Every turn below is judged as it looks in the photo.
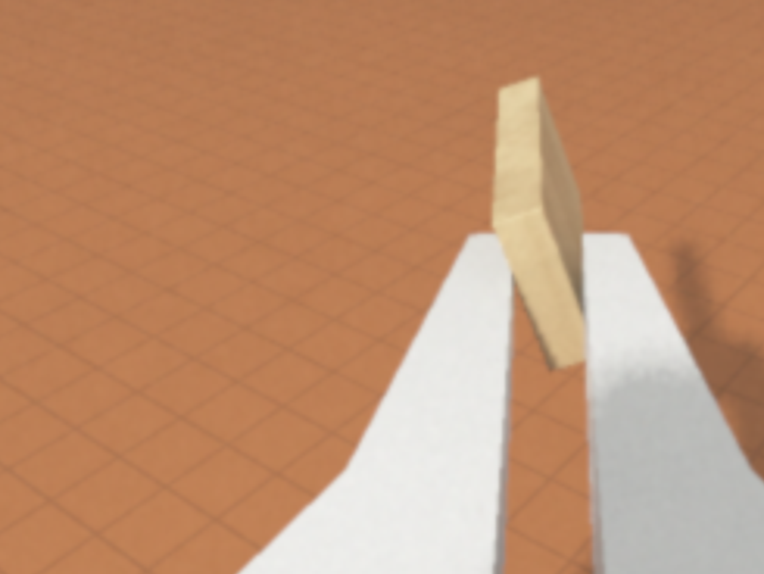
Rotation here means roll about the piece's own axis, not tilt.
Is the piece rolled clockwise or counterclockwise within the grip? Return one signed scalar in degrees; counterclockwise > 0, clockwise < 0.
19
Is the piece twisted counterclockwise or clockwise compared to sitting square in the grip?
Counterclockwise
